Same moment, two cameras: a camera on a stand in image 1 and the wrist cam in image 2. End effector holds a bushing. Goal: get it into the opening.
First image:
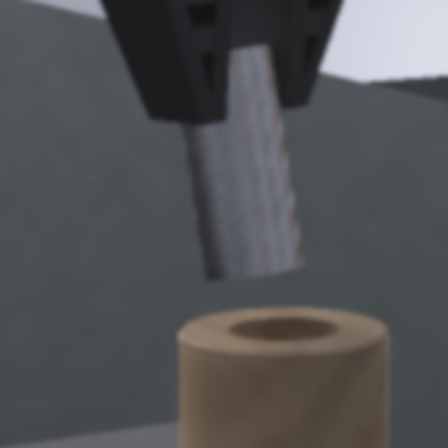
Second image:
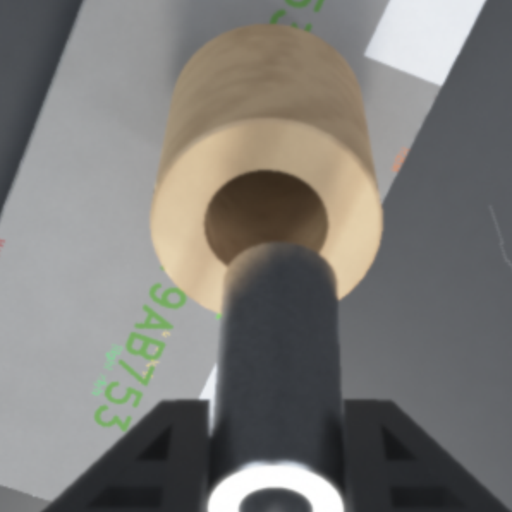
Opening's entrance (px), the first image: (284, 329)
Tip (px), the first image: (254, 273)
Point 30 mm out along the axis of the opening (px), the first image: (283, 80)
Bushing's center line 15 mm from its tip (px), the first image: (235, 149)
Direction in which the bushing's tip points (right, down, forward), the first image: [0.15, 0.99, -0.03]
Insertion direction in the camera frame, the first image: [0.00, 0.99, 0.10]
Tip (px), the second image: (280, 285)
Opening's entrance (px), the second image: (266, 225)
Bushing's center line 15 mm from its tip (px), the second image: (278, 398)
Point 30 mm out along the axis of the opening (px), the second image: (264, 401)
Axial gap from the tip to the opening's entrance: 6.6 mm
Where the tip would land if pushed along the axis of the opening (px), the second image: (279, 252)
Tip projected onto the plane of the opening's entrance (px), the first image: (254, 327)
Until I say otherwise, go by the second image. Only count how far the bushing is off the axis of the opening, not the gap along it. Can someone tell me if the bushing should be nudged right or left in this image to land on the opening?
It should be nudged left.
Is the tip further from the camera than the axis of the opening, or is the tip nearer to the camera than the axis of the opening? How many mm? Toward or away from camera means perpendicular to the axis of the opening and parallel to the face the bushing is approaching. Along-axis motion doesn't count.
3.4 mm further
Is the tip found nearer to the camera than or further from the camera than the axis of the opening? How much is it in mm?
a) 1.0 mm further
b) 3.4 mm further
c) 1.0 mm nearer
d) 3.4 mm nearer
b
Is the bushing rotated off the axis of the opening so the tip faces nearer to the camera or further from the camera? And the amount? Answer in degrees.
11 degrees nearer
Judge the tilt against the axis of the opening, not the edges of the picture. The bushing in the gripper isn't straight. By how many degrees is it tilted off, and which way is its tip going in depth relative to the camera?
11°, tip toward the camera
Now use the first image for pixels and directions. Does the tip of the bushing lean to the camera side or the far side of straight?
It leans to the camera side, by 8°.
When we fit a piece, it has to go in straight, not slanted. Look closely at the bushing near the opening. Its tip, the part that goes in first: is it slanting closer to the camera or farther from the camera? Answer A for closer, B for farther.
A
